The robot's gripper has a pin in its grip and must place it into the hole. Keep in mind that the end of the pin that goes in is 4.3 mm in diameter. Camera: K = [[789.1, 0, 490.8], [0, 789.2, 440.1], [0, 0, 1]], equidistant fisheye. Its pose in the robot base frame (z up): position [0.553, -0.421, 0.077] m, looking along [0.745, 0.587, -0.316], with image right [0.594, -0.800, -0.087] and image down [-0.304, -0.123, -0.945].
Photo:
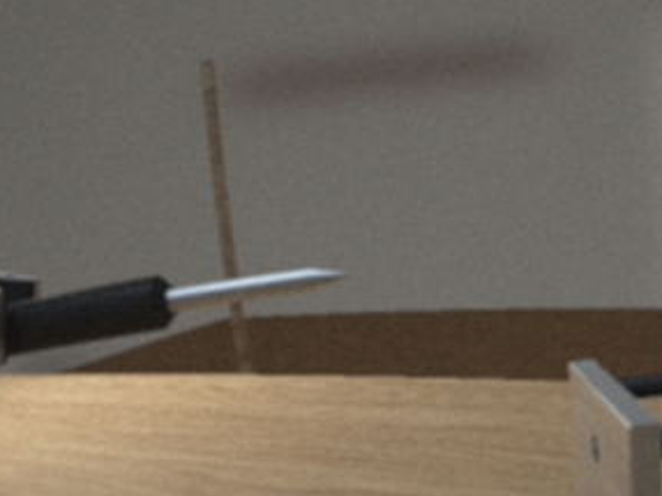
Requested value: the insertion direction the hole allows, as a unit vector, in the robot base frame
[0.68, -0.73, 0.00]
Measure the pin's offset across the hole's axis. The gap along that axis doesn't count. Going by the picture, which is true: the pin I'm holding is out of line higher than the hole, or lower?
higher
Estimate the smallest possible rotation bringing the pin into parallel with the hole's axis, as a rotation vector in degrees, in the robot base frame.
[1, 1, 4]
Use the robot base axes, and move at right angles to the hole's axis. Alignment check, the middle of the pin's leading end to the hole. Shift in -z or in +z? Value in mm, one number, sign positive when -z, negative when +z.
36.9
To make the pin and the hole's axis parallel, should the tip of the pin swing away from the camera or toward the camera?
away
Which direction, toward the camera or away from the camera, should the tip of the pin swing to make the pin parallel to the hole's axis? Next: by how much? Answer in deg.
away, 4 deg
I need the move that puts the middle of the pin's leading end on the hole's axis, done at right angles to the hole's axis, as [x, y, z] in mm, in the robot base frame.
[-1.0, -1.0, -36.9]
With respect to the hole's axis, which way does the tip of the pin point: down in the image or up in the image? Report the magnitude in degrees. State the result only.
0 deg
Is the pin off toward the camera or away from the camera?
toward the camera
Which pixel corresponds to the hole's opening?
(595, 449)
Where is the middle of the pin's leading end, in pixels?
(347, 274)
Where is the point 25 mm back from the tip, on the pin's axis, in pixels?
(211, 294)
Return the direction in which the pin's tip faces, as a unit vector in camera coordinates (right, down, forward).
[0.99, -0.11, 0.01]
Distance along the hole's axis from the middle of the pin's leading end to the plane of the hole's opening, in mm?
41.4 mm
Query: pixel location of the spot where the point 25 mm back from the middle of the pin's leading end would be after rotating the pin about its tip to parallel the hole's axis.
(208, 293)
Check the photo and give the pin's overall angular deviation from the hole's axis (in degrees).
4 deg
